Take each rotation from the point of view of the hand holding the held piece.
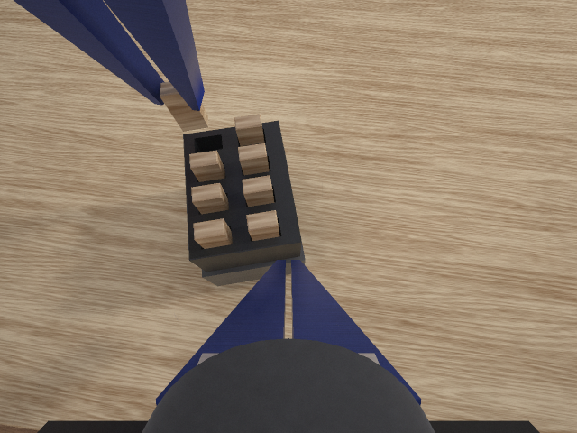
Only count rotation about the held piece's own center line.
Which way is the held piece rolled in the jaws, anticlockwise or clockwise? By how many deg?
anticlockwise, 18.6°
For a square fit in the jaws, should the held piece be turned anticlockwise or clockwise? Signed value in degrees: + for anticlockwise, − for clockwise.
-18.6
